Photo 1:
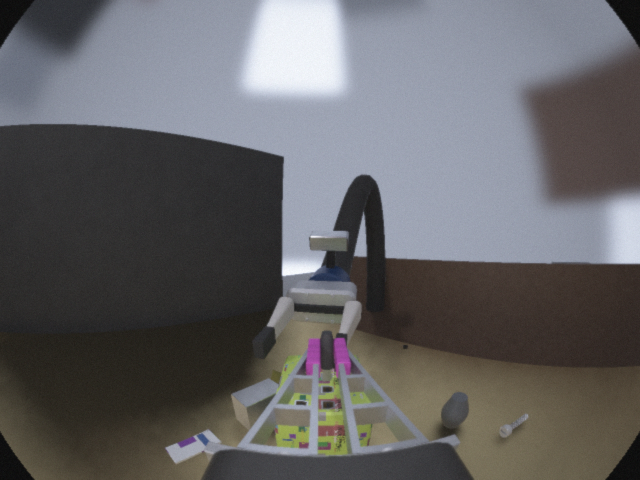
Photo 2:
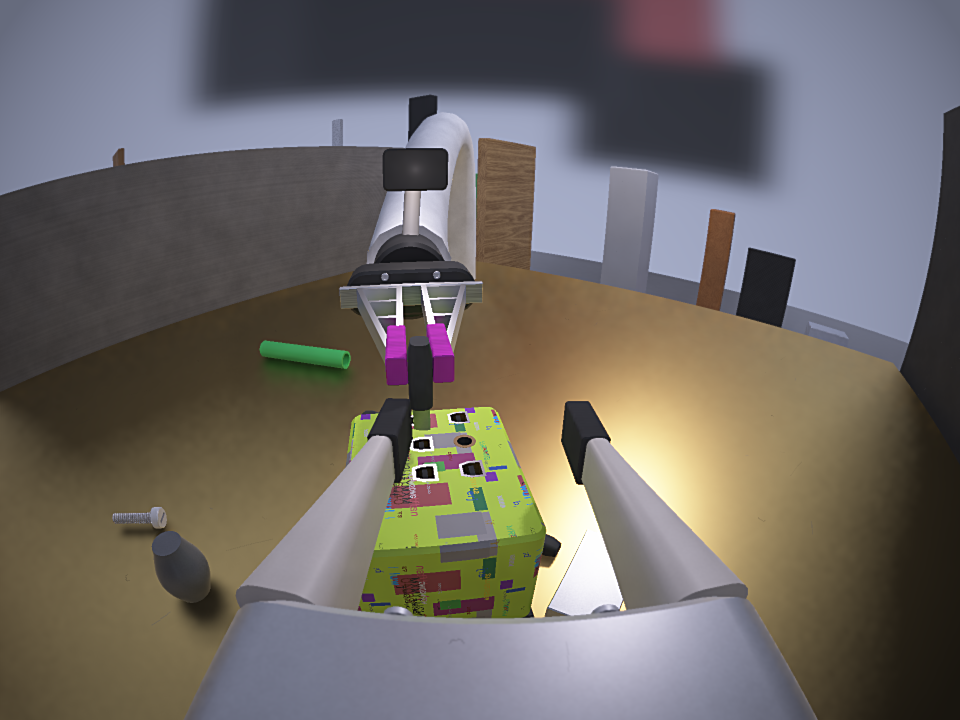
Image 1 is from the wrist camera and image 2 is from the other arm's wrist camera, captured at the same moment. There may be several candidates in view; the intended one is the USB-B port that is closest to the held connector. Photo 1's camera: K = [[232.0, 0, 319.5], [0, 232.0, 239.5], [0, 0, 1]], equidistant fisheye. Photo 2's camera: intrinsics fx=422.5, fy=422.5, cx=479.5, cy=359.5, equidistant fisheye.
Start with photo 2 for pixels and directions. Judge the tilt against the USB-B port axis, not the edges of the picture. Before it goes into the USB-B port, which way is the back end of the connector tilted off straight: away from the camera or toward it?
The back end is tilted 4° toward the camera.
